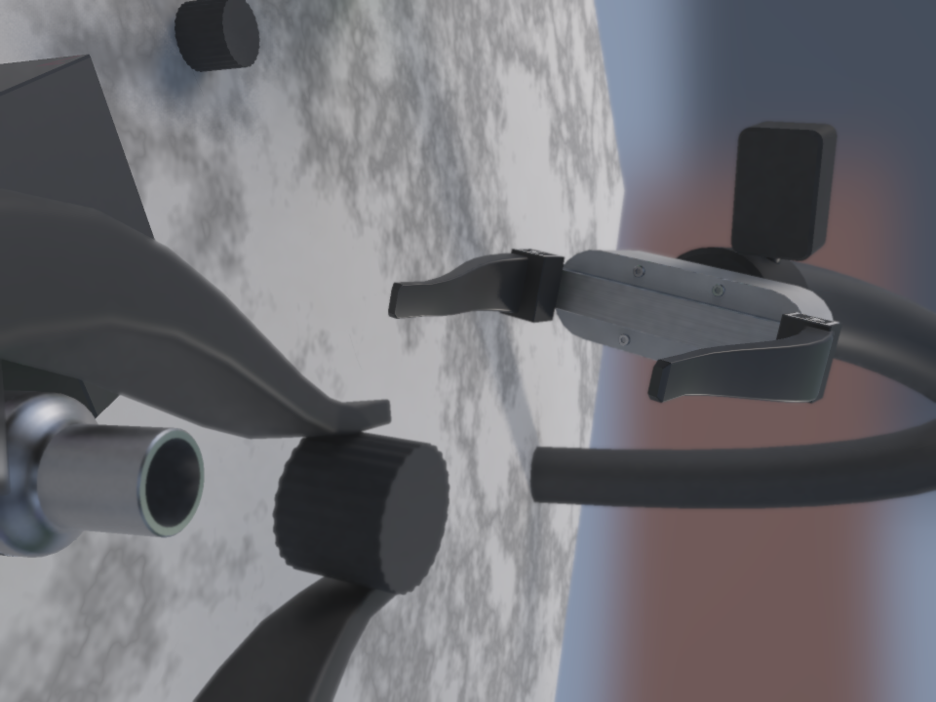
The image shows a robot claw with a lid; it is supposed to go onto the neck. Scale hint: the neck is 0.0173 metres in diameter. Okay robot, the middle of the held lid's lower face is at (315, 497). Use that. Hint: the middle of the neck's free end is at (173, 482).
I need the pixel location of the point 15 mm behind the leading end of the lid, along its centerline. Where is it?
(400, 514)
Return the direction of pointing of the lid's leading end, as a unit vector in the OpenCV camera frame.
[-0.91, -0.11, 0.40]
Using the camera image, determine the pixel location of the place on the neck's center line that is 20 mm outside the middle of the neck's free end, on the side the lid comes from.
(285, 489)
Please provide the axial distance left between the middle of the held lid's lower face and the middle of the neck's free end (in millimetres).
22.8 mm
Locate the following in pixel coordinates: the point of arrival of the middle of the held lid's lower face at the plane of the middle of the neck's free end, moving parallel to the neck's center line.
(191, 489)
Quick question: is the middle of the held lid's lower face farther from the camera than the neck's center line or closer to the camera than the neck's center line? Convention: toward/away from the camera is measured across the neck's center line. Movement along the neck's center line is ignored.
Farther
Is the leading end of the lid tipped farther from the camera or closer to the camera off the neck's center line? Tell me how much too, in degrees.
Farther, 4 degrees
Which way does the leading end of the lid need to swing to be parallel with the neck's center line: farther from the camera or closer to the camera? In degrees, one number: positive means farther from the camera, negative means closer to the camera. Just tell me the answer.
-4
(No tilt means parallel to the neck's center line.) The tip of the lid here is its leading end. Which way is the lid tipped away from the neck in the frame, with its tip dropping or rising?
rising
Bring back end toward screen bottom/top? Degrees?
Toward screen top, 7°
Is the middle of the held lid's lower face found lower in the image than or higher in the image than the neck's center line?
Lower
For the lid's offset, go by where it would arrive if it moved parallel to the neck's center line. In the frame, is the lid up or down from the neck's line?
It's down from the line in the frame.
